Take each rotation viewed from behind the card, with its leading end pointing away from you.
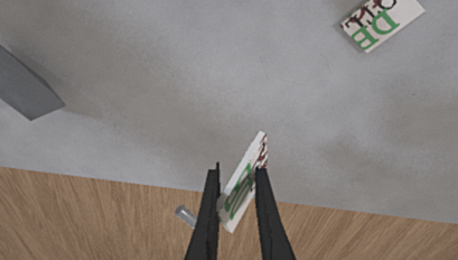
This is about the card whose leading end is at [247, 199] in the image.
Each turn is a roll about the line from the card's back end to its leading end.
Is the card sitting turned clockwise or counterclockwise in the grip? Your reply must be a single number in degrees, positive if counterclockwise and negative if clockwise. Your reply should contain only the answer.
-32
